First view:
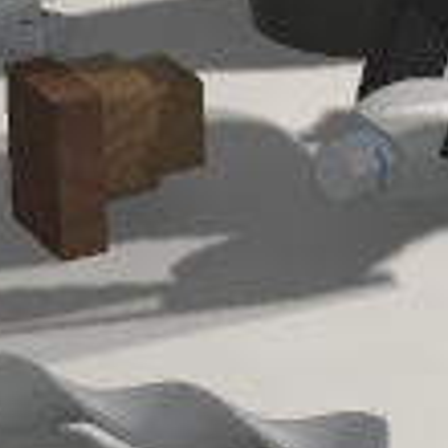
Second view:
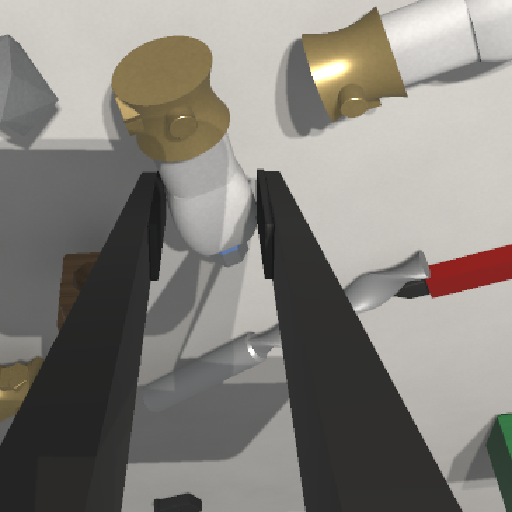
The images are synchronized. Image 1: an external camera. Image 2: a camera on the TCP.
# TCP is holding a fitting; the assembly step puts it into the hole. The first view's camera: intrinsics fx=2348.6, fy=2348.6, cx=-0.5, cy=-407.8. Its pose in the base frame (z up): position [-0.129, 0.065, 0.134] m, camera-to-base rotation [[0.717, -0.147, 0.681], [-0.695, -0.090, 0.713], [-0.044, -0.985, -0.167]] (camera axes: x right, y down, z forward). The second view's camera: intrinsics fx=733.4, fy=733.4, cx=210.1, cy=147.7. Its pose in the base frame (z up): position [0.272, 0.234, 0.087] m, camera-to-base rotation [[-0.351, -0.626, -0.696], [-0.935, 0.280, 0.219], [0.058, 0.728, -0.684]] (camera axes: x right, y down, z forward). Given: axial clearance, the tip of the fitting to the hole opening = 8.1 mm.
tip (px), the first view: x=334, y=172
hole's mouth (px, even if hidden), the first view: x=182, y=108
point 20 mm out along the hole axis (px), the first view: x=289, y=85
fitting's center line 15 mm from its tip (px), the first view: x=403, y=146
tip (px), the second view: x=229, y=251
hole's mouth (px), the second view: x=92, y=278
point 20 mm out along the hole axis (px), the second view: x=81, y=227
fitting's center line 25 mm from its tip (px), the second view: x=204, y=183
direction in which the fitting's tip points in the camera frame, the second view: [0.23, 0.66, 0.71]
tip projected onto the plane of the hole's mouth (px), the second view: x=229, y=270
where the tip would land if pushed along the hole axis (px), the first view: x=287, y=183

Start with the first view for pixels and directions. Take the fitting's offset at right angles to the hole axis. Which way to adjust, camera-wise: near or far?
Far.

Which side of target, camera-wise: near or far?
Near.

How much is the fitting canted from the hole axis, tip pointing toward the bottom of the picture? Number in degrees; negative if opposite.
5

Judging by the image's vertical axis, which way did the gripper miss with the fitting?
Down

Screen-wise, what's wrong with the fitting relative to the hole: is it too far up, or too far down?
It's too far down on the screen.

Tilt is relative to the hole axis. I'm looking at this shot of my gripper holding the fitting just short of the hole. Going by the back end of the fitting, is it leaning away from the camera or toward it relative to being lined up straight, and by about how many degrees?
Away from the camera, 12°

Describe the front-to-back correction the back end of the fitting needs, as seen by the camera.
Leaning toward the camera
